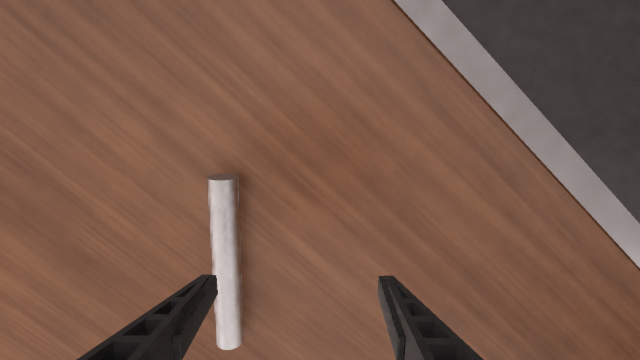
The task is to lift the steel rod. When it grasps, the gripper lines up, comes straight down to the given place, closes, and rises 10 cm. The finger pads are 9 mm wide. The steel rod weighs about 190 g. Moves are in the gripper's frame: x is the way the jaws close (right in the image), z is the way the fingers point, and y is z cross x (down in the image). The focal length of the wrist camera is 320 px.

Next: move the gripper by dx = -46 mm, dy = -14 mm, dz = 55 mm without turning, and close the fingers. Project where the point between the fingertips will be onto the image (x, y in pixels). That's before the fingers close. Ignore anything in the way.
[225, 209]

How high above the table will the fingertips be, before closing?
7 mm

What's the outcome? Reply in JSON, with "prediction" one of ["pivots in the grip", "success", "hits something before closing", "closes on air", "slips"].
{"prediction": "success"}

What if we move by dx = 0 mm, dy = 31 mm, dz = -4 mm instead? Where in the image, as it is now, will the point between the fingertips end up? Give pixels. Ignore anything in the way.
[297, 355]

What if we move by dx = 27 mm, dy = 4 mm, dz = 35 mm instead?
[353, 255]

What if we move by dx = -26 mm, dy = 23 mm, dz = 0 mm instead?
[239, 331]
